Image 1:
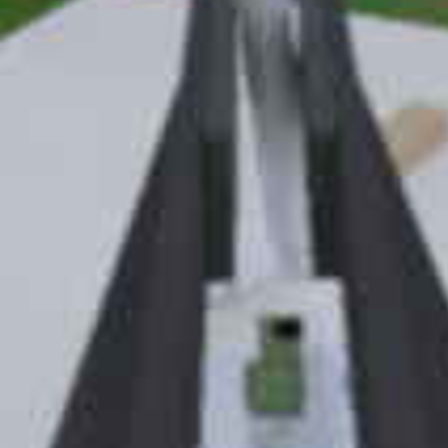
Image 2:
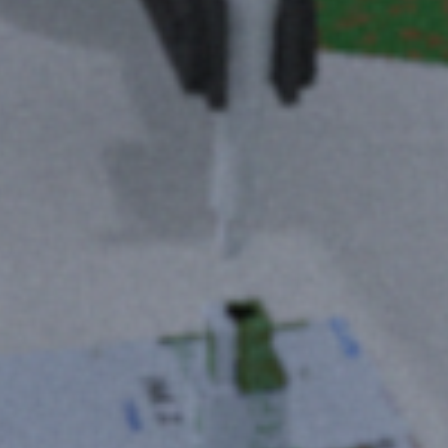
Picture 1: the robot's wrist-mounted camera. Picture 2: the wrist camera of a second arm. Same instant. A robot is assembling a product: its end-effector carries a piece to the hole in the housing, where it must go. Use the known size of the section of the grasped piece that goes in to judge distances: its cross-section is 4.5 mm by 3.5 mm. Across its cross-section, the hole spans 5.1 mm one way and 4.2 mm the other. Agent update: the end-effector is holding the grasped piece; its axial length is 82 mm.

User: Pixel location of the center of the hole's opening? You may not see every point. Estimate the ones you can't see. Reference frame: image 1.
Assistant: (290, 329)

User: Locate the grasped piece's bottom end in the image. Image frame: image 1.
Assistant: (298, 276)

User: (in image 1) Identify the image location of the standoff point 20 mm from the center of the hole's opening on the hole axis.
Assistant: (288, 187)

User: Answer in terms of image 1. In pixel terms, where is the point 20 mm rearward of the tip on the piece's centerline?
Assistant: (278, 127)

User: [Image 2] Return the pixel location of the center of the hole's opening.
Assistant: (237, 312)

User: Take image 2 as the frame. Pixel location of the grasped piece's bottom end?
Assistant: (229, 255)

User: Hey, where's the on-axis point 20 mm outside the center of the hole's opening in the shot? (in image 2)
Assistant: (236, 170)

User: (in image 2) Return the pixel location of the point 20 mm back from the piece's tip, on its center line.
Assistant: (242, 110)

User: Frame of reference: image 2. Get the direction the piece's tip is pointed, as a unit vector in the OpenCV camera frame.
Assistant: [-0.12, 0.94, 0.33]

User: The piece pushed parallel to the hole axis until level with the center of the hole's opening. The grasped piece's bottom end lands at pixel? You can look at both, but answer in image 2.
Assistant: (229, 311)

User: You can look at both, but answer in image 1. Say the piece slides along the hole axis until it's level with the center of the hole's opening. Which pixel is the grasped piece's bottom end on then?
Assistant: (299, 331)

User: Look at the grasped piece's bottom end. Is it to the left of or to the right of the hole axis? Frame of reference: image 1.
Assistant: Right

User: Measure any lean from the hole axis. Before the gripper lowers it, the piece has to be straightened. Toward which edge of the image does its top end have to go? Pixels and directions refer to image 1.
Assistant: Right

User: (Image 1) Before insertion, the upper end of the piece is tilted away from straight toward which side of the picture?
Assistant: Left

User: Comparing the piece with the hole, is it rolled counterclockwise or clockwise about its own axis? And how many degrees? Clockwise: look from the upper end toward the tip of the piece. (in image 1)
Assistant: Hard to tell from this view: somewhere between 19° clockwise and 27° counterclockwise. A closer look or another angle would help.
